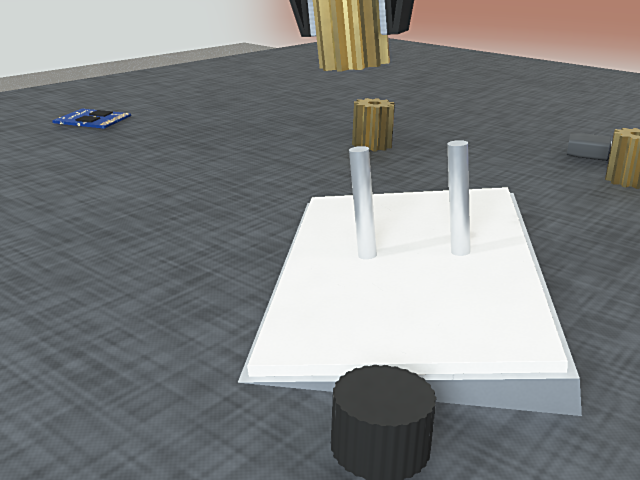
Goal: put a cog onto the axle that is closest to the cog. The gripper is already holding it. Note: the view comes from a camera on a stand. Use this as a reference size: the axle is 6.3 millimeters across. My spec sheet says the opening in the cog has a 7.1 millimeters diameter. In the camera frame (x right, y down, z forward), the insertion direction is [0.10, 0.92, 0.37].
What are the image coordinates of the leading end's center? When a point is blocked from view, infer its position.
(355, 64)
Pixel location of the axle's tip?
(358, 149)
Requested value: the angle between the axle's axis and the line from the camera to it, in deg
74.0 deg
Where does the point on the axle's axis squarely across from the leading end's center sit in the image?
(352, 64)
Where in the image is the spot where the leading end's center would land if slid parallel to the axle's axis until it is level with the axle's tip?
(361, 149)
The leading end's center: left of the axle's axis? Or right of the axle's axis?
Right
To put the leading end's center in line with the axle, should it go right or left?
Left
